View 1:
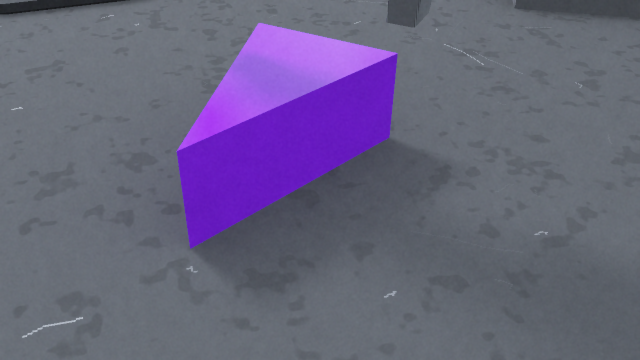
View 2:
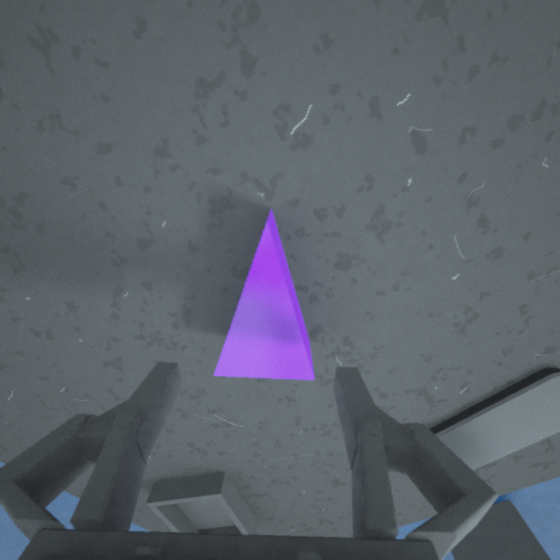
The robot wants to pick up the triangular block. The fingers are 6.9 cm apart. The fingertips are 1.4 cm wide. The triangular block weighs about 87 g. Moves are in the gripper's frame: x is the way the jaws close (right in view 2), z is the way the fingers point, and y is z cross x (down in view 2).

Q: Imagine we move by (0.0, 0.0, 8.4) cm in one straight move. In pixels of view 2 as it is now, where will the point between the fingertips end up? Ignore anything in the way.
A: (268, 290)

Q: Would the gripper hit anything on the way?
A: Yes

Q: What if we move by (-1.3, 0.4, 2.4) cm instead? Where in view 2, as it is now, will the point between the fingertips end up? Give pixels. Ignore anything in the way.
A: (238, 346)

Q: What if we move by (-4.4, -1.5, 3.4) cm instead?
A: (183, 305)

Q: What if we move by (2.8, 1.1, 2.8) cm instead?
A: (312, 355)

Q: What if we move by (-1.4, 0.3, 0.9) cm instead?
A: (230, 366)

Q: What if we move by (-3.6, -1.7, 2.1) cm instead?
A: (187, 316)

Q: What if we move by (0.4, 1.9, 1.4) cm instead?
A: (268, 383)

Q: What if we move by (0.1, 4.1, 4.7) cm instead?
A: (266, 367)

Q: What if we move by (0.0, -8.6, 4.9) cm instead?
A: (263, 164)
